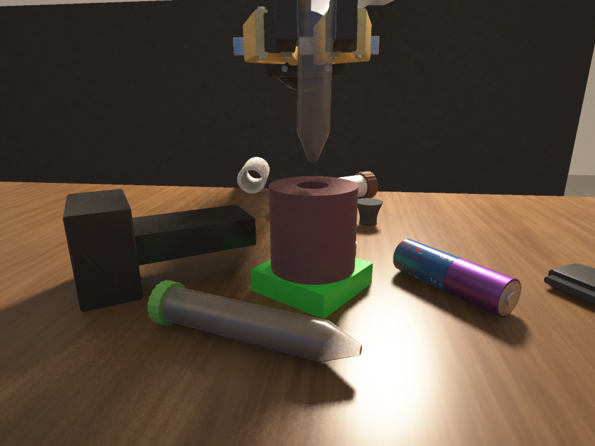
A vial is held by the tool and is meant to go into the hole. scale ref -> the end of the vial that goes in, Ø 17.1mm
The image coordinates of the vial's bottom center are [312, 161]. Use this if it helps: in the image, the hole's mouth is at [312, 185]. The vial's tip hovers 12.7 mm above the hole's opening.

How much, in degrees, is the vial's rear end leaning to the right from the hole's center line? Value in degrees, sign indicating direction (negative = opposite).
1

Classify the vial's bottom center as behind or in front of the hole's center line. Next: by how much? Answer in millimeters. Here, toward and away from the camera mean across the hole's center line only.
Unclear from this view: probably between 6 mm in front and 5 mm behind. A closer look or another angle would help.

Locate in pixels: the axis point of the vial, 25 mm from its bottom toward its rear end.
[313, 113]

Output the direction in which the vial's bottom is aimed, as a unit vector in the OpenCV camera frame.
[-0.01, 0.94, 0.33]

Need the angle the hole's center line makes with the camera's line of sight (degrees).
77

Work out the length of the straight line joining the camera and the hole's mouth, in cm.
22.0 cm

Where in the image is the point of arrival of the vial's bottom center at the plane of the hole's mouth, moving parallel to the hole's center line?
[312, 185]

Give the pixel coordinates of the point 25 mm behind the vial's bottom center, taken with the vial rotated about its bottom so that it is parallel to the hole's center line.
[313, 113]

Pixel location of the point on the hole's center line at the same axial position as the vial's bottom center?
[312, 161]
